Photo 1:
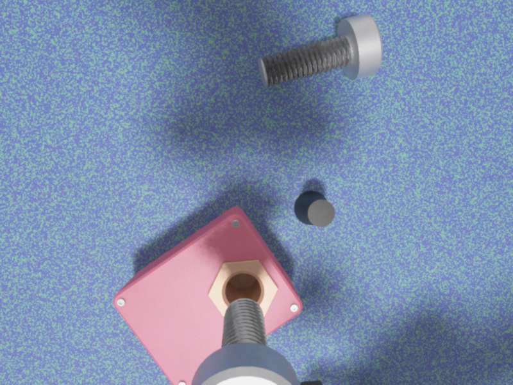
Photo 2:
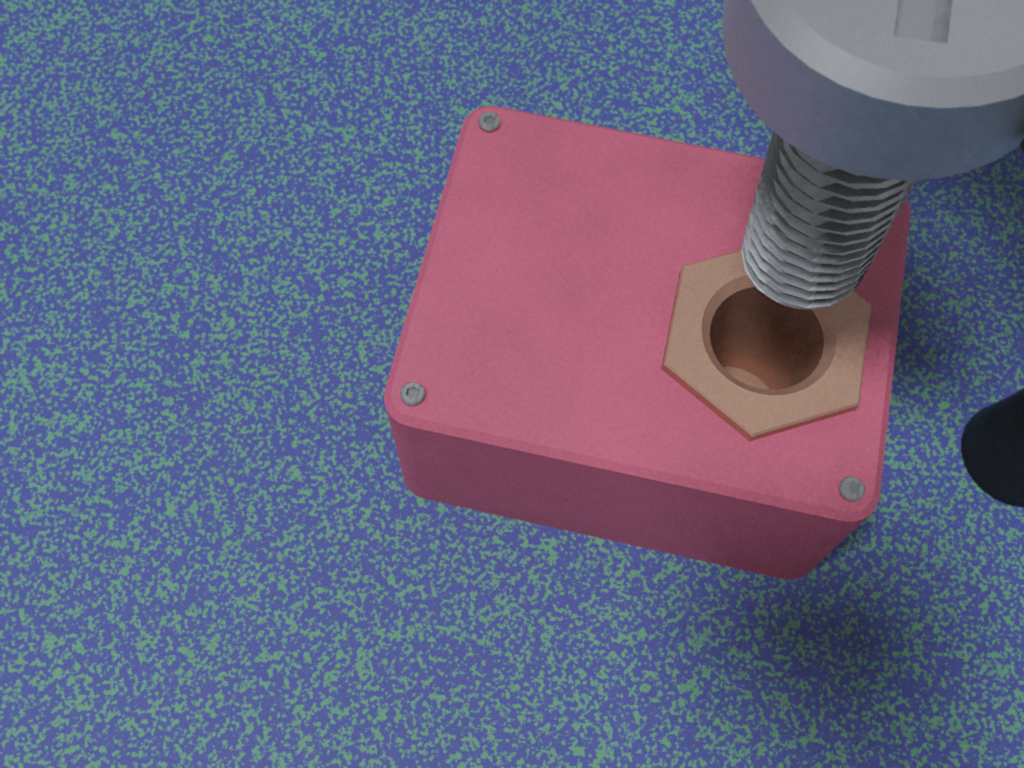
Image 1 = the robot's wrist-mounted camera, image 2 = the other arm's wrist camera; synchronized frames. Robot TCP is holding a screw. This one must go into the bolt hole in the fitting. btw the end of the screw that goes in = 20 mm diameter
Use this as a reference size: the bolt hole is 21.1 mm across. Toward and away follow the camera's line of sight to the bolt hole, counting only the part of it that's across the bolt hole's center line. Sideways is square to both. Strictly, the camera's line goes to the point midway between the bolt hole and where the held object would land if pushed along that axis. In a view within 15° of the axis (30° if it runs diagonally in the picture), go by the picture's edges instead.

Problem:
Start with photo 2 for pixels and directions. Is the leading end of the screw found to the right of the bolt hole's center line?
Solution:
No
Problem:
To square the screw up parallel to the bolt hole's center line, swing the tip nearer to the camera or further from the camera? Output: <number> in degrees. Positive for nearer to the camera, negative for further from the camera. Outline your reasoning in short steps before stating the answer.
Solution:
Tip at [803, 254]
50 mm back along its center line: [879, 66]
If it were straight, that would be at [907, 47]
The difference has a component of 27.5 px nearer to the camera
At about 6.82 px/mm, that's 27.5 / 6.82 = 4.0 mm
Its rear end leans asin(4.0 / 50) = 5° that way, so its tip points further from the camera
Answer: 5
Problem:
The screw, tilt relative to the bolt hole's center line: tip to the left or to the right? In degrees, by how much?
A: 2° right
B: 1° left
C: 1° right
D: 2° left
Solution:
A
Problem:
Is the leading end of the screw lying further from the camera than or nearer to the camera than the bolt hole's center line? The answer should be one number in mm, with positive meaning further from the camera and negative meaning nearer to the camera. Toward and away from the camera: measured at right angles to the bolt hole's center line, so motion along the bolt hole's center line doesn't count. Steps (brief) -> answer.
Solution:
Photo 2: tip at [803, 254], bolt hole at [768, 332]
Photo 1: tip at [243, 316], bolt hole at [243, 292]
Let g be the gap along the axis, d the offset away from photo 2's camera, and s the offset to the right in photo 2
s ≈ -0.6 mm
In photo 2 it looks 13.3 mm out along the axis: 0.47 g + 0.88 d = 13.3
In photo 1 it looks 11.5 mm out along the axis: 0.31 g - 0.91 d - 0.27 s = 11.5
Solving: g = 31.5 mm, d = -1.7 mm
Answer: -1.7
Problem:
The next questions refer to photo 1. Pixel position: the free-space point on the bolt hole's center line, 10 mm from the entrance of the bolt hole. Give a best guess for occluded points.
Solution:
[243, 297]
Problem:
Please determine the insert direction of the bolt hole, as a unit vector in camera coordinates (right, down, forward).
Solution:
[-0.05, -0.06, 1.00]
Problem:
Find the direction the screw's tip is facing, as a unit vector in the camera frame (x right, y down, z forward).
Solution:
[-0.04, -0.15, 0.99]
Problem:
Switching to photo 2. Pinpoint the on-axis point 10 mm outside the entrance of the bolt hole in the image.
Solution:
[781, 308]
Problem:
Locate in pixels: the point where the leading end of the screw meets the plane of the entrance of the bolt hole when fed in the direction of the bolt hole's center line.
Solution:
[762, 338]
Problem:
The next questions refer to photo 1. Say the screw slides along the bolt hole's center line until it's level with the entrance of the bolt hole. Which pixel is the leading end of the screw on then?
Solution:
[243, 295]
